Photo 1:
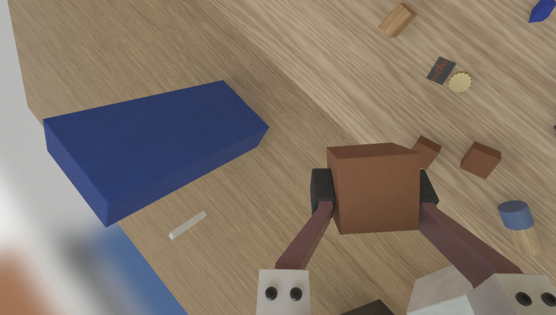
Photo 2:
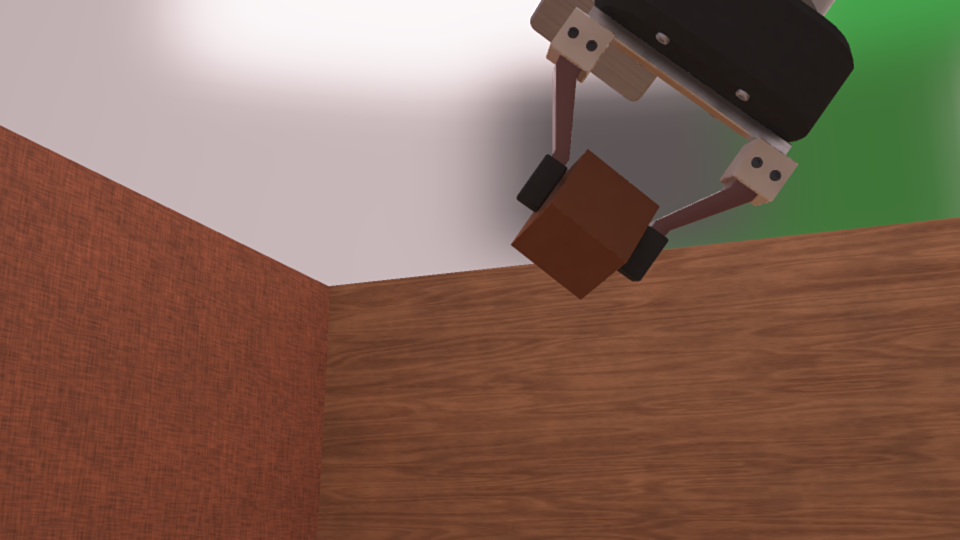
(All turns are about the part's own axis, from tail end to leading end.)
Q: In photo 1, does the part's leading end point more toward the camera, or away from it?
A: Away
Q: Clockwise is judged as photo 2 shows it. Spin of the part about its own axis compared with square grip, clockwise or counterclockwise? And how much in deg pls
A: 5° clockwise
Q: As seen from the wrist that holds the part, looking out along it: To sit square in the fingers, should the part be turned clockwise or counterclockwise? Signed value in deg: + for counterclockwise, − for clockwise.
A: -5
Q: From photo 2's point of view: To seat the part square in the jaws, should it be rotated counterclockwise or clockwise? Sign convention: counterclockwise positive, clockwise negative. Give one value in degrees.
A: 5
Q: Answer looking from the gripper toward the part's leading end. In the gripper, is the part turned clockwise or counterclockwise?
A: Counterclockwise
